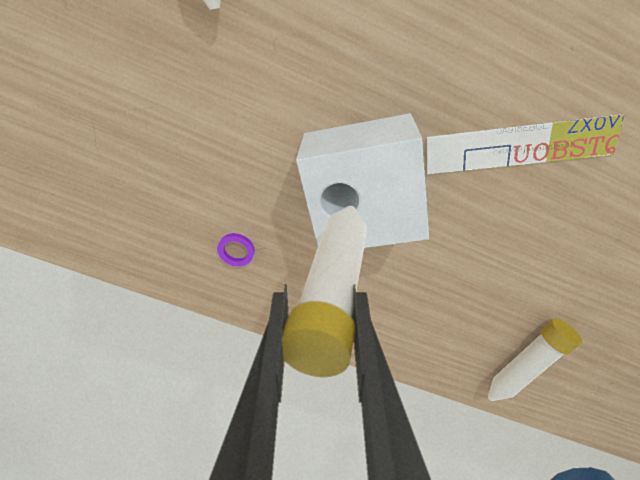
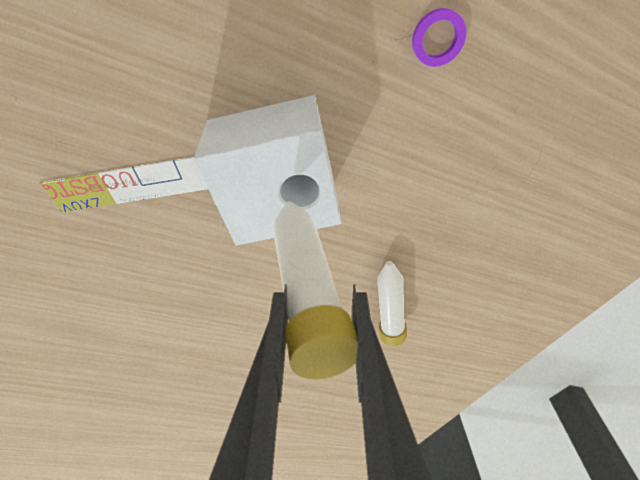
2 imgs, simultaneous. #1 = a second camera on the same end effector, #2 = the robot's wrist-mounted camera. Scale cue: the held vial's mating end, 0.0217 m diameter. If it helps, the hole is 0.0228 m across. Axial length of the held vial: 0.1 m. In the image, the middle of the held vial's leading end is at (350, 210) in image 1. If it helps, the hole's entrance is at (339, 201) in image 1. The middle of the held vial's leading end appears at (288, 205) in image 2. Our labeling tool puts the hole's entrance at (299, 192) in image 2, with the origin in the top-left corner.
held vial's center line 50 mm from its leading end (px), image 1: (336, 266)
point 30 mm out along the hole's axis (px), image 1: (338, 228)
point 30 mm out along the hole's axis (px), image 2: (301, 225)
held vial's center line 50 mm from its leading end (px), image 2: (303, 265)
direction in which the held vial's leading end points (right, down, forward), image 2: [-0.19, -0.61, 0.77]
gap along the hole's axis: 11.2 mm
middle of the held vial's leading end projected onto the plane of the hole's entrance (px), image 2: (288, 194)
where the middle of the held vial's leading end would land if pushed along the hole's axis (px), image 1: (350, 200)

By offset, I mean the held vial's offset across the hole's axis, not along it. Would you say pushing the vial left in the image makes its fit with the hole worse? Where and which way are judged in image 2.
Yes

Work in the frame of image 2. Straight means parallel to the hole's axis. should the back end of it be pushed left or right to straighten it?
left

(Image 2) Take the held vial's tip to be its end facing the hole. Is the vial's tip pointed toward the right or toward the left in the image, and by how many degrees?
Toward the left, 7°

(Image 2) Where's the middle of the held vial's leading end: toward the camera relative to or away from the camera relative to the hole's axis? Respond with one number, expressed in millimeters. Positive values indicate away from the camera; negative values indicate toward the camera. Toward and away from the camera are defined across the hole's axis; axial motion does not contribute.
1.0

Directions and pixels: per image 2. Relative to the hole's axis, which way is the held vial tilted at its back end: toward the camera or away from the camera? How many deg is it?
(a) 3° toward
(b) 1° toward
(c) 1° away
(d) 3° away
a

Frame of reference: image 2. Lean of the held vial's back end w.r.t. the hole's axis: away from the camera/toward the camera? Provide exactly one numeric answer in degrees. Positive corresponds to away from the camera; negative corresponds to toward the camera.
-3

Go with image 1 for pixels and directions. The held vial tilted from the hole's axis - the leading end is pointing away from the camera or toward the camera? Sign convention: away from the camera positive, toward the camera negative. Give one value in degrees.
-3

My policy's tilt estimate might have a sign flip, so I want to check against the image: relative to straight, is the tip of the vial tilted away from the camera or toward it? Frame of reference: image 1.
The tip is tilted toward the camera.
